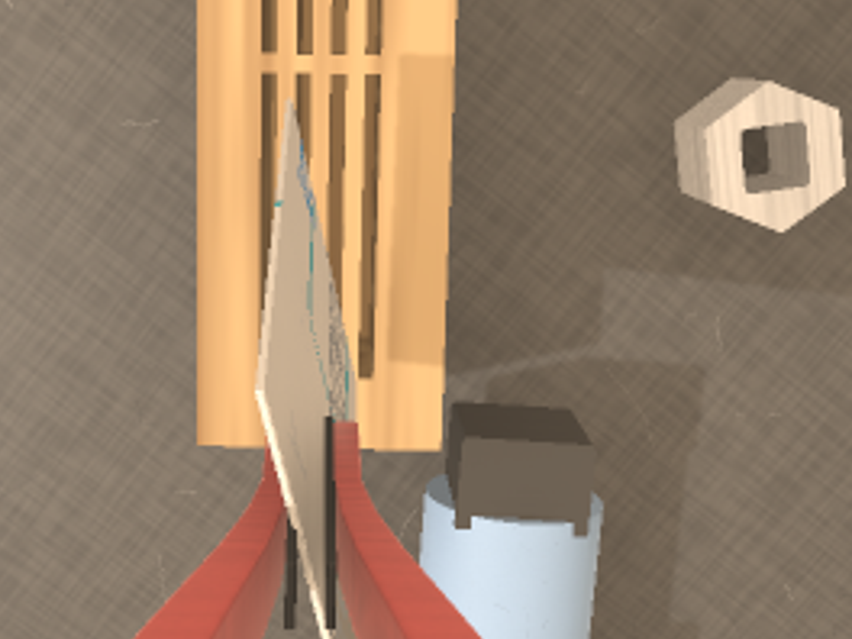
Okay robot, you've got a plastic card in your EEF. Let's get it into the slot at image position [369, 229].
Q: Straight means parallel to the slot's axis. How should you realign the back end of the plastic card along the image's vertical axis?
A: Tilt it up

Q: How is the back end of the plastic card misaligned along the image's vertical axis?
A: Tilted down

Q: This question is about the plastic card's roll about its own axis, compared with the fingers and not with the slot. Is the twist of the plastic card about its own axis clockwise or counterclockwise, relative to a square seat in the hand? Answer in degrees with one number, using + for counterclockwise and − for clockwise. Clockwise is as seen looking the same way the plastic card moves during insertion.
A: 13

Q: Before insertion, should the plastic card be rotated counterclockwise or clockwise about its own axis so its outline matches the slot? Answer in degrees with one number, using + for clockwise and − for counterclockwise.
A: 12

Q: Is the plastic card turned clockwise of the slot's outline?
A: No.

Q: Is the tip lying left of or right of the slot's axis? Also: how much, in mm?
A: left, 8 mm

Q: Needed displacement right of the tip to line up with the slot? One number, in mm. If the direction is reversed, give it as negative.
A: 8

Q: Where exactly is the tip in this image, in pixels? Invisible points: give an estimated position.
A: (323, 247)

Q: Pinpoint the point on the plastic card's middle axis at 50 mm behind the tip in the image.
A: (319, 412)

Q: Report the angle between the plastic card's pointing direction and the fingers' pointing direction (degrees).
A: 10°

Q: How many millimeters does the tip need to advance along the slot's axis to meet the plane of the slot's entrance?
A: Can't tell exactly when looking along the axis: about 12 to 35 mm. A look from the side would settle it.

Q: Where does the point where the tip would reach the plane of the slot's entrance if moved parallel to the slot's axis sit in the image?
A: (324, 233)

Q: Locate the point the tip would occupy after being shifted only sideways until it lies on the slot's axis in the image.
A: (371, 243)

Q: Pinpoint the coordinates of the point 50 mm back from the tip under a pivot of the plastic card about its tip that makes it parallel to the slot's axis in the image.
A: (317, 308)

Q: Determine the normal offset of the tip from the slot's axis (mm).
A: 8 mm
